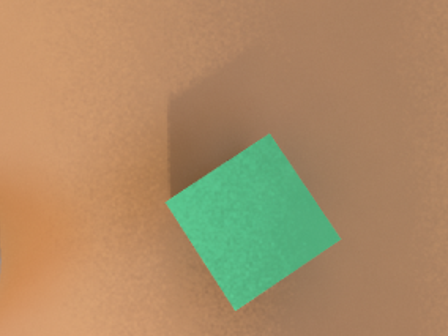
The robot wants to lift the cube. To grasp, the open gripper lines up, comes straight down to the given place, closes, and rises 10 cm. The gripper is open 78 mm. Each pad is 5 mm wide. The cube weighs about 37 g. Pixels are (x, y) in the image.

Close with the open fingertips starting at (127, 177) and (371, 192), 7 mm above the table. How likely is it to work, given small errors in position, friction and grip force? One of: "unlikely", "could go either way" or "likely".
could go either way
